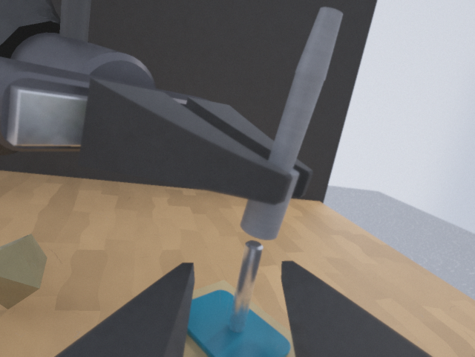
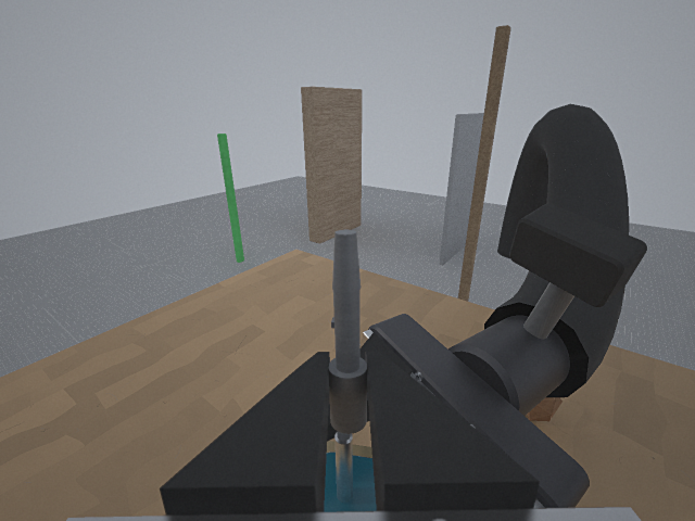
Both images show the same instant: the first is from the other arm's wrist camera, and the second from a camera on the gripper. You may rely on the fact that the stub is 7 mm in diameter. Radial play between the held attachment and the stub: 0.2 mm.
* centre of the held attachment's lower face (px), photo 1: x=258, y=230
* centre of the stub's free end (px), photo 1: x=254, y=243
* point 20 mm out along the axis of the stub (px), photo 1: x=265, y=193
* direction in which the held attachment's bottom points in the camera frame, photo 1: [-0.27, 0.92, 0.28]
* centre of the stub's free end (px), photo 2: x=343, y=435
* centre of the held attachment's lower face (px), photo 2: x=348, y=420
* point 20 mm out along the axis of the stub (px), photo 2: x=342, y=396
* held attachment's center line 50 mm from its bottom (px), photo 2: x=346, y=302
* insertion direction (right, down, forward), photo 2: [0.01, 0.91, 0.41]
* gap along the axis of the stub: 0.64 cm
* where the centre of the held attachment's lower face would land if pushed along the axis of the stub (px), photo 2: x=348, y=431
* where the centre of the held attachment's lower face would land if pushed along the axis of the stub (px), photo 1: x=254, y=246
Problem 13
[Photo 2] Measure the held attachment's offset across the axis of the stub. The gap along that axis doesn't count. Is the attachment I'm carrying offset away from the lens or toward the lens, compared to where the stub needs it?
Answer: It's offset away from the lens.
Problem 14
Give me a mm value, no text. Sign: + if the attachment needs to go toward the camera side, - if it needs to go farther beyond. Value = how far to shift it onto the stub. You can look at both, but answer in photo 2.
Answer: 1.4
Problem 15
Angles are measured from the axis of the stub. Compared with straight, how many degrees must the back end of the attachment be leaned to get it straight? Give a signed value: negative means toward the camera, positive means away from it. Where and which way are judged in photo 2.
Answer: -6°
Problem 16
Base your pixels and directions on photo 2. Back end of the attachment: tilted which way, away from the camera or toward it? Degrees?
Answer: Away from the camera, 6°
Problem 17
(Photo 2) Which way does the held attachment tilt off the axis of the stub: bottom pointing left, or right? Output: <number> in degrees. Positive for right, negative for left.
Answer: 0
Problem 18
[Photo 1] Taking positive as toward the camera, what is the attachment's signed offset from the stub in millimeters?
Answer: +2.5 mm
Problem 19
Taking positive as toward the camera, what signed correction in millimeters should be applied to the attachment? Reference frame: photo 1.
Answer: -2.5 mm
